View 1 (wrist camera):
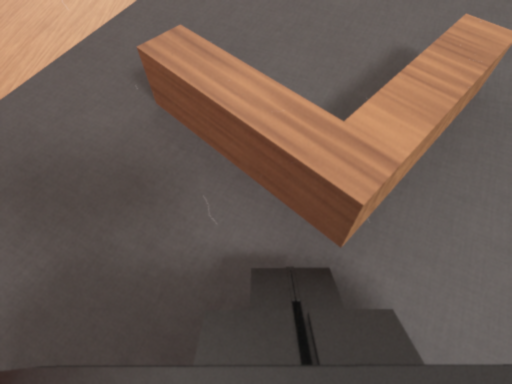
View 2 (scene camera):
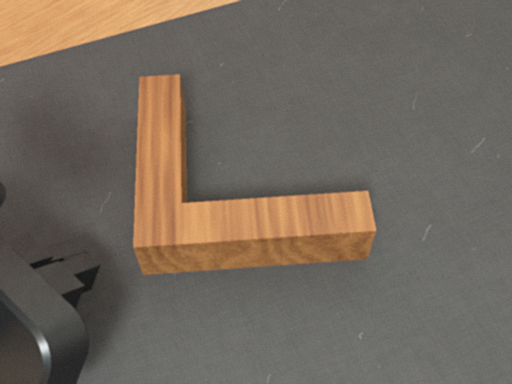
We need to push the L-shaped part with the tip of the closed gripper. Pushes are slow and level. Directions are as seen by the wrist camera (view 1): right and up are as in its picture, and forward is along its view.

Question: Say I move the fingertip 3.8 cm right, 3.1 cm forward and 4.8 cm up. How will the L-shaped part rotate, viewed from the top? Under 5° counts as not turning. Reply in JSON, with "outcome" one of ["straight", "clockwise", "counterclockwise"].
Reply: {"outcome": "counterclockwise"}

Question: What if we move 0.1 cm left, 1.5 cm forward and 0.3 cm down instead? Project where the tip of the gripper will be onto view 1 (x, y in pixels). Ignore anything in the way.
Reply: (281, 284)

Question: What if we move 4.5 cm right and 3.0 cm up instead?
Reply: (426, 199)
